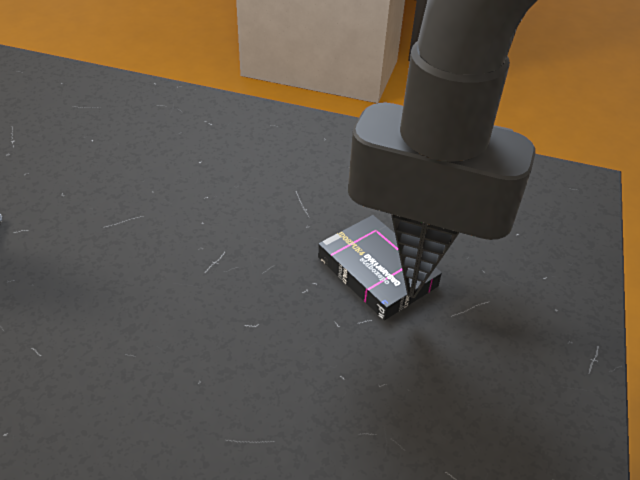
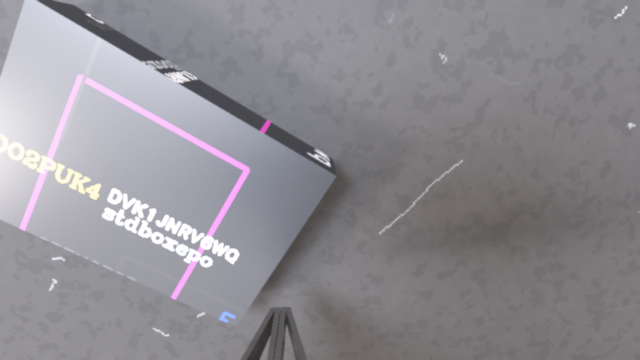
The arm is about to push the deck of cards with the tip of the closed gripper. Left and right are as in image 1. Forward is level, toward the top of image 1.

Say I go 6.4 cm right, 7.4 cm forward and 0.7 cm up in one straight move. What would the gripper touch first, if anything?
Nothing
